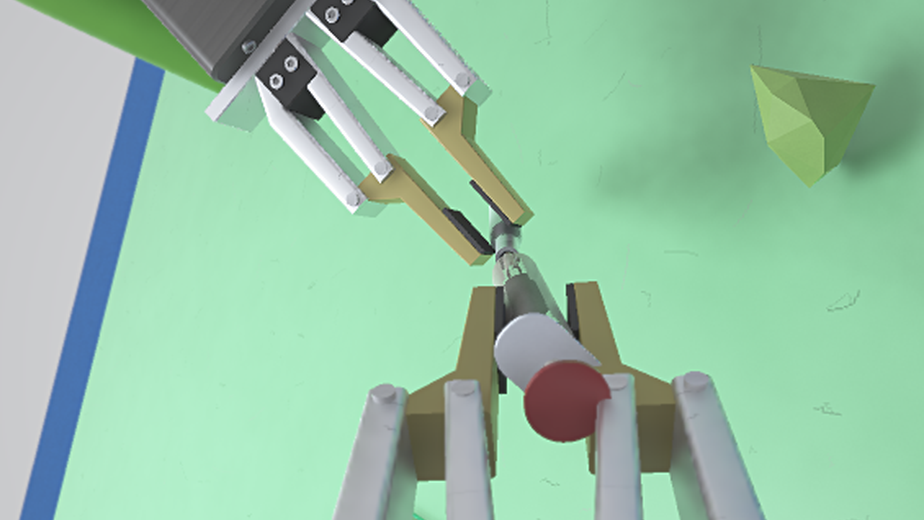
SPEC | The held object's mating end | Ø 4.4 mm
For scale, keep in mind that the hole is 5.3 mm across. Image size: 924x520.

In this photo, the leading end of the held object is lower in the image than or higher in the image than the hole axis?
higher

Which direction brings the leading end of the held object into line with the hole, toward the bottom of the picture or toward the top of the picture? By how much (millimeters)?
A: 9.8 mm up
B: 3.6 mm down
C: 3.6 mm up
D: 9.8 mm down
B

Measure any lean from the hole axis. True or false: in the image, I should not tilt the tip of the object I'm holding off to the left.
True

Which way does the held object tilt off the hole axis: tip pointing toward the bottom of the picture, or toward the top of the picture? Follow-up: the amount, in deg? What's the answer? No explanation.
0 degrees

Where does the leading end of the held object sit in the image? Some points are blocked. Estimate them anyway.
(508, 258)

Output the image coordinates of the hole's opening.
(507, 258)

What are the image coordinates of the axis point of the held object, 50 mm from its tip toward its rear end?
(529, 309)

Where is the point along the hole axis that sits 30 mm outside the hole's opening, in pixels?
(509, 285)

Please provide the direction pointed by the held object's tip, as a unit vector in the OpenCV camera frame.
[-0.11, -0.38, 0.92]

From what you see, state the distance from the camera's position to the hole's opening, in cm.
25.1 cm

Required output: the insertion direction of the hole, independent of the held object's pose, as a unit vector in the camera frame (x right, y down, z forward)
[-0.03, -0.38, 0.92]

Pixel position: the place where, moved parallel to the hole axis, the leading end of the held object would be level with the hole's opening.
(507, 247)

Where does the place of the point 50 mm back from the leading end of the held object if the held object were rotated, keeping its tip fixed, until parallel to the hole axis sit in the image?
(512, 309)
